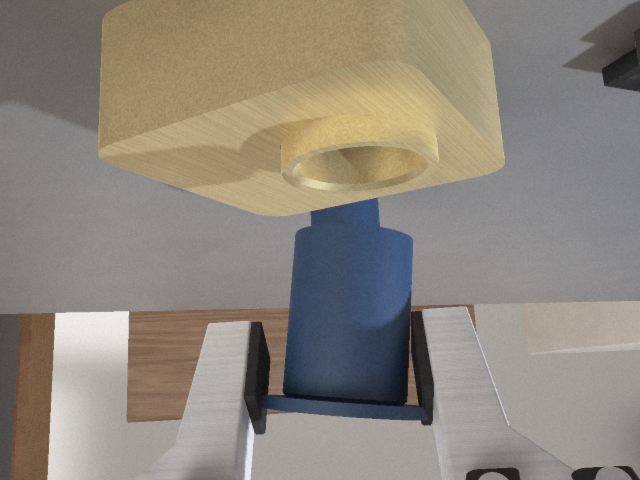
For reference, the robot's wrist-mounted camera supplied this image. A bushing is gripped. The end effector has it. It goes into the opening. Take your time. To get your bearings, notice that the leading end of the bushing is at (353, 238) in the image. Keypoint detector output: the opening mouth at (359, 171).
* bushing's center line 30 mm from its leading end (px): (343, 408)
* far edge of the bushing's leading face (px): (355, 251)
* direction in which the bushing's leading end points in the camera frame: [0.07, -0.97, 0.23]
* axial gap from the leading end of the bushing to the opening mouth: 12.3 mm
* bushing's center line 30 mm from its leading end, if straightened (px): (364, 408)
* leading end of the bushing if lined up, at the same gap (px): (364, 235)
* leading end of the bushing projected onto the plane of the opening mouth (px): (349, 175)
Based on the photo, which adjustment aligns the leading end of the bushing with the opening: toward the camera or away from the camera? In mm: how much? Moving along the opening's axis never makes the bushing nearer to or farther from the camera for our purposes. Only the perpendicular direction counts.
toward, 1.9 mm
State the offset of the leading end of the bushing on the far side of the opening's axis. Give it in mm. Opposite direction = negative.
+1.9
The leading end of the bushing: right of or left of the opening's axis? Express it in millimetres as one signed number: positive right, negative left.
-1.9
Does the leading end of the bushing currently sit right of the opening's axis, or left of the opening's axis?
left
